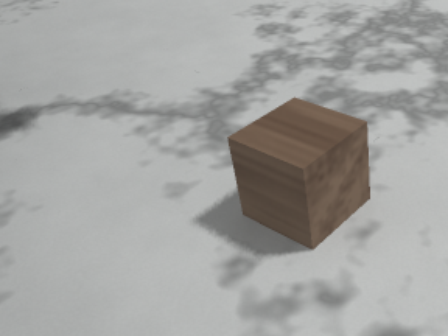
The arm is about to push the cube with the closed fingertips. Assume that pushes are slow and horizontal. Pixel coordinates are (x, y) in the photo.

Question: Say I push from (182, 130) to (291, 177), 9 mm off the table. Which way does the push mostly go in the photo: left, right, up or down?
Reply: right

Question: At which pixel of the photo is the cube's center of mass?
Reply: (303, 169)

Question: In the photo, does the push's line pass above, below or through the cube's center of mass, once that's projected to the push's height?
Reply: Through it

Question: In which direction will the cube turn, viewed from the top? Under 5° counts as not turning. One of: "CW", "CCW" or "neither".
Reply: neither
